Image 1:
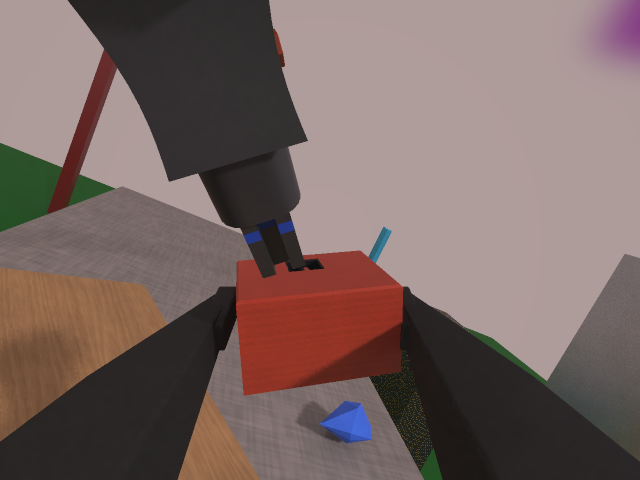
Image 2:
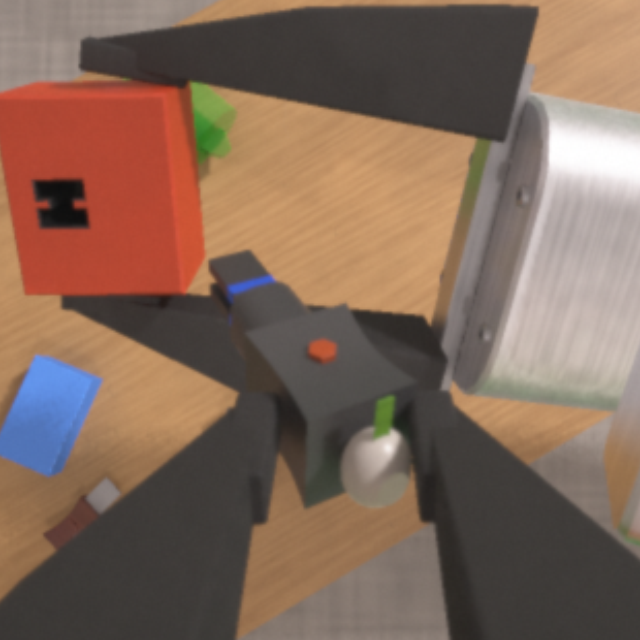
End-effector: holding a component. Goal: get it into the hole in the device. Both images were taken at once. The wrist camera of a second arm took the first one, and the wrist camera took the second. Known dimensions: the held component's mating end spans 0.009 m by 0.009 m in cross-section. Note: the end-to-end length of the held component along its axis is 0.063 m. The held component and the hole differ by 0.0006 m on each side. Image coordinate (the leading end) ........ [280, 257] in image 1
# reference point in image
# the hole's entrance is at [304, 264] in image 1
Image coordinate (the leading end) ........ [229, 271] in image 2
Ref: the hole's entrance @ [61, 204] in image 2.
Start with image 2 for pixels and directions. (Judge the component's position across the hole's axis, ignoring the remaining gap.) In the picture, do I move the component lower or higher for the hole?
Move it higher in the picture.
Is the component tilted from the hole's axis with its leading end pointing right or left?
Left
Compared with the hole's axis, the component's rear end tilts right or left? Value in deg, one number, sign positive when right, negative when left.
30
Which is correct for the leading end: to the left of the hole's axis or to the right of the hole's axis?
Right
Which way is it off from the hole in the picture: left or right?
Right
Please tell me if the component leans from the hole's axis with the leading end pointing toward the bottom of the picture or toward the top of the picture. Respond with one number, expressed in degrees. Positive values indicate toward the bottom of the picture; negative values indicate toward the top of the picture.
-14
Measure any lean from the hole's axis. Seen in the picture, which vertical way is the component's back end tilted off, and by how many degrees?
Down, 14°
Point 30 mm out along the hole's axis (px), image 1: [300, 170]
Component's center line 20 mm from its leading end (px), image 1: [253, 183]
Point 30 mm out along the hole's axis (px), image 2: [3, 247]
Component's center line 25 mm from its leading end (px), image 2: [281, 341]
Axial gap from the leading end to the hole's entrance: 15 mm
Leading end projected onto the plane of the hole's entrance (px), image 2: [238, 249]
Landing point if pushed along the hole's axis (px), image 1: [284, 320]
